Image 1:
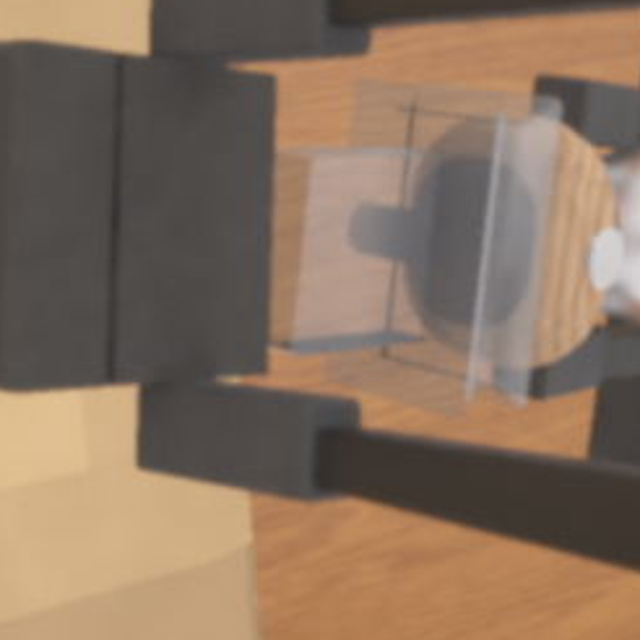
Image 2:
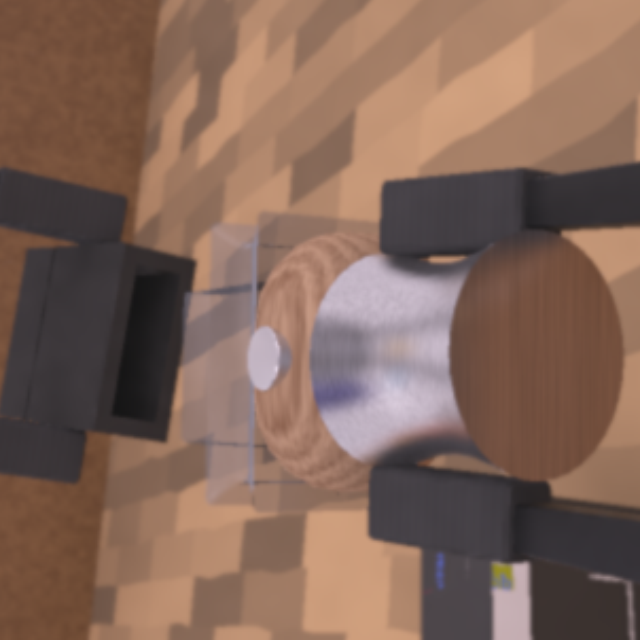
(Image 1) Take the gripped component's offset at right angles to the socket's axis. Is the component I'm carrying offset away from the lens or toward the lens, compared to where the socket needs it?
It's offset away from the lens.
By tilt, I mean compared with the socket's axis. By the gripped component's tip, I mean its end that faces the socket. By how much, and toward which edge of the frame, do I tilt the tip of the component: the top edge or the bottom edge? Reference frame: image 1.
3° toward the top edge
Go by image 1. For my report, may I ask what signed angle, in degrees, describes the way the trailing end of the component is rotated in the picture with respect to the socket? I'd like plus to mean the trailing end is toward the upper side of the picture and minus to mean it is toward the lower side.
+3°
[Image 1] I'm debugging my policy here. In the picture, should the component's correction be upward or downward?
Upward
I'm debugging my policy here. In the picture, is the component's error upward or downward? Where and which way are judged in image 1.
Downward
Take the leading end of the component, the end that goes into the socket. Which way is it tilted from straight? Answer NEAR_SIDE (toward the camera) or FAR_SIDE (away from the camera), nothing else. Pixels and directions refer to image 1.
FAR_SIDE
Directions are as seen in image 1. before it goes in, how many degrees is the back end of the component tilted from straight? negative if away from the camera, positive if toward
+5°
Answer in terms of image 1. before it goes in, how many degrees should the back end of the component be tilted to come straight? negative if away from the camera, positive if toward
-5°
